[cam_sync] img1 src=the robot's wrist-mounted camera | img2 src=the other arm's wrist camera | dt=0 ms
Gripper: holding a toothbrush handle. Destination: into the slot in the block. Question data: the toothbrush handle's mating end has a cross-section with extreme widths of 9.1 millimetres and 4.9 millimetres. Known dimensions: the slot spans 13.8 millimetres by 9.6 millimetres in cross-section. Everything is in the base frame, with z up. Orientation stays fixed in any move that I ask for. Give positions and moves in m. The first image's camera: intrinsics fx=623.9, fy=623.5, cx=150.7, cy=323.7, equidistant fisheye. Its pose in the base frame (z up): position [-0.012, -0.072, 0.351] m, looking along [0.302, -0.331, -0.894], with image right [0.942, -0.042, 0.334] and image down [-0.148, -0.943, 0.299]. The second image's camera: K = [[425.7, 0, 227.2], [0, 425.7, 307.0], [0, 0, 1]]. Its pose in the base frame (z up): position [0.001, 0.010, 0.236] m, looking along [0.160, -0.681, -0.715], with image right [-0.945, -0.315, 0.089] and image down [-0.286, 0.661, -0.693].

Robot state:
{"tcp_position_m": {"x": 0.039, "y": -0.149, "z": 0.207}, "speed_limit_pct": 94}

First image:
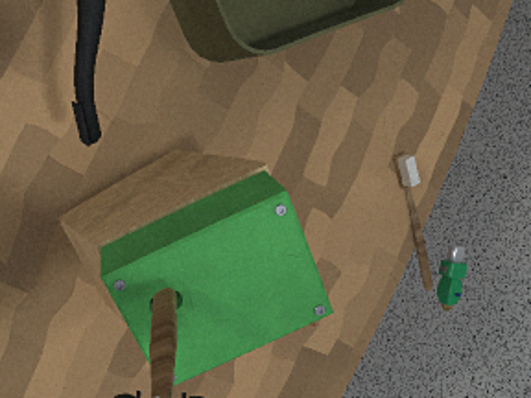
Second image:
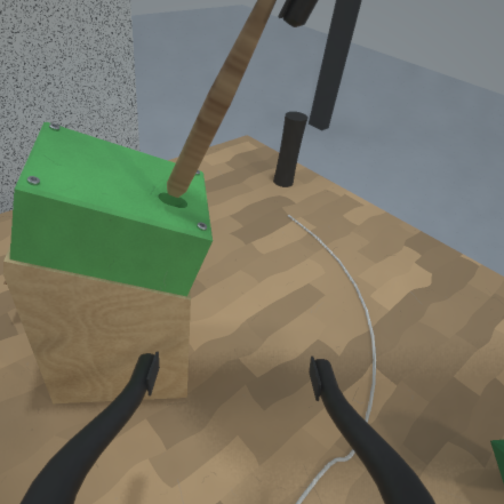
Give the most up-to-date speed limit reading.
94%
